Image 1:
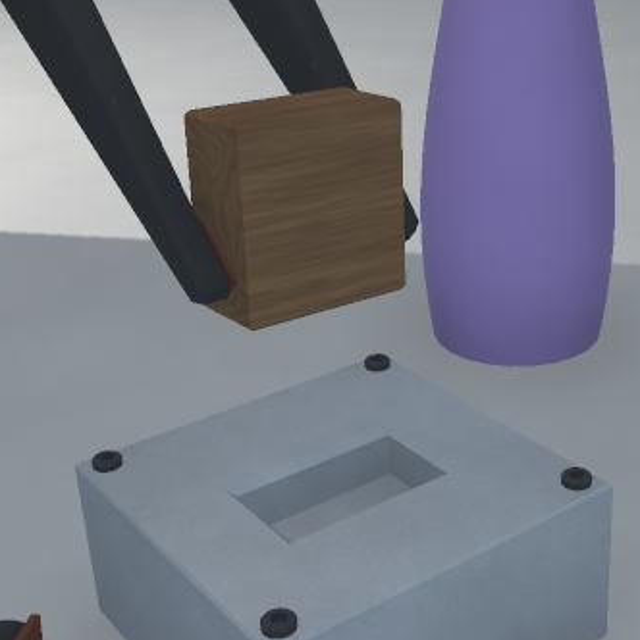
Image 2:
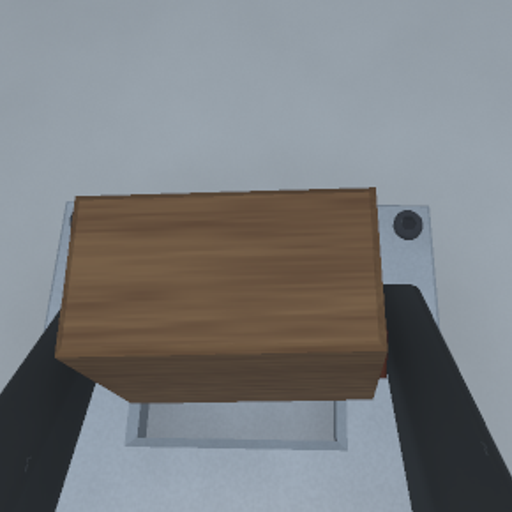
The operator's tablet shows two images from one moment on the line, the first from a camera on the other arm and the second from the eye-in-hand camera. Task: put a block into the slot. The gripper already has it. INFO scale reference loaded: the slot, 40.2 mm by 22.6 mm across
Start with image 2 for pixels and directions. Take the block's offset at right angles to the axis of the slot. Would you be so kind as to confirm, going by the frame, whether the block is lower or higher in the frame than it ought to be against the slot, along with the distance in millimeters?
Lower, 3 mm
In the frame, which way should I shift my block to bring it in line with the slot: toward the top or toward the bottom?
top
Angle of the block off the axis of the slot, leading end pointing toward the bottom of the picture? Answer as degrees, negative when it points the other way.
-2.6
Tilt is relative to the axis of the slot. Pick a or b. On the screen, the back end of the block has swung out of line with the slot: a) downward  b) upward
a
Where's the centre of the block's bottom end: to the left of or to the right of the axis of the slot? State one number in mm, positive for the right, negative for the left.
5
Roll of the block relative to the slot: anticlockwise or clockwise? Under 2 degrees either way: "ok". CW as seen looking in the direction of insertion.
ok
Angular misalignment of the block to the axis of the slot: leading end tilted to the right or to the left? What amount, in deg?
Right, 2.9 degrees
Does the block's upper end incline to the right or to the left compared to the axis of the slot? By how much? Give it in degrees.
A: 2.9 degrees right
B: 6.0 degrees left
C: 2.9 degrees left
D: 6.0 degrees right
C
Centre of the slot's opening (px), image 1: [343, 477]
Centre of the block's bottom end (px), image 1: [304, 298]
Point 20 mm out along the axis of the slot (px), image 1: [338, 396]
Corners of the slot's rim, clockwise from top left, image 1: [235, 488], [387, 427], [448, 466], [292, 535]
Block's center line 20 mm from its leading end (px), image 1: [299, 202]
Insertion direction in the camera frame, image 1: [0.02, 0.91, 0.42]
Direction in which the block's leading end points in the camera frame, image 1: [0.01, 0.93, 0.36]
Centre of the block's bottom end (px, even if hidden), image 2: [252, 338]
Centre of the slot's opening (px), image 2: [238, 378]
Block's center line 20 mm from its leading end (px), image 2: [238, 307]
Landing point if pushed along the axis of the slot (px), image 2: [261, 392]
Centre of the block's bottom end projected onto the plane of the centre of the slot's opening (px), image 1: [318, 480]
